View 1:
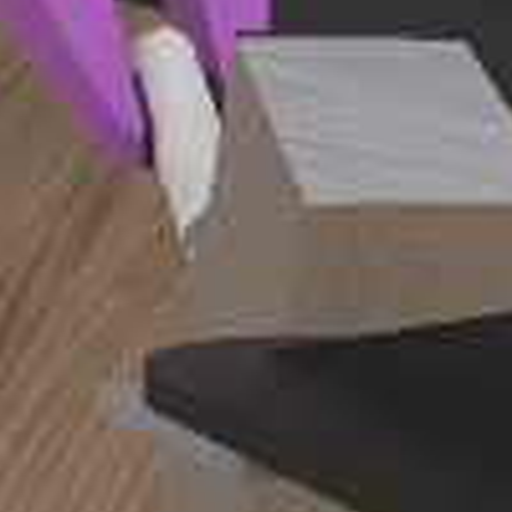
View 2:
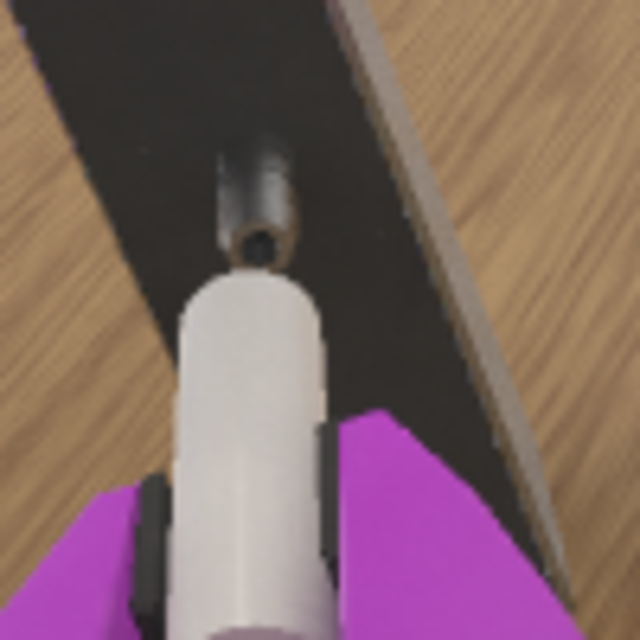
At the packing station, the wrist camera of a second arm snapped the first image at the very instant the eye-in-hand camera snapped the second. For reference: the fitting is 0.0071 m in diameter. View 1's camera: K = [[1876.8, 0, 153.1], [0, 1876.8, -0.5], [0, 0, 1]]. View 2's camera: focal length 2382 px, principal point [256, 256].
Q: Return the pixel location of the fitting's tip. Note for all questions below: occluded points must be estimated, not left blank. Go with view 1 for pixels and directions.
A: [233, 294]

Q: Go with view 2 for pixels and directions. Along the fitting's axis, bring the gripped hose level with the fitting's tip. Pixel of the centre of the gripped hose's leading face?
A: [247, 253]

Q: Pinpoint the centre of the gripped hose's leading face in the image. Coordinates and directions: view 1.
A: [219, 233]

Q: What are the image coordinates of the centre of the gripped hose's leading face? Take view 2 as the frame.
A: [250, 332]

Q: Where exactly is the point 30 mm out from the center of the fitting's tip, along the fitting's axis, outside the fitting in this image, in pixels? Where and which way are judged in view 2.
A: [268, 428]

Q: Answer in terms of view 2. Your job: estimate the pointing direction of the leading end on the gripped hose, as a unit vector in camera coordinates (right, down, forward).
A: [-0.01, -0.43, 0.90]

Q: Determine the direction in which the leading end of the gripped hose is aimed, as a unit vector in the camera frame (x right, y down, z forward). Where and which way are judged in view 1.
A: [0.17, 0.50, -0.85]

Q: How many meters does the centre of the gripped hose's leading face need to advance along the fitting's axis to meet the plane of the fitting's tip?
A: 0.0143 m

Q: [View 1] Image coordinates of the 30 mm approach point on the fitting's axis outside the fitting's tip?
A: [191, 173]

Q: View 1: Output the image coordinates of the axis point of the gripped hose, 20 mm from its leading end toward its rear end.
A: [194, 156]

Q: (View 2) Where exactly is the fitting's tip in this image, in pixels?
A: [259, 249]

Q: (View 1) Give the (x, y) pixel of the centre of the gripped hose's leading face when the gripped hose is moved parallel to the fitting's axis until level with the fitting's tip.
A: [241, 293]
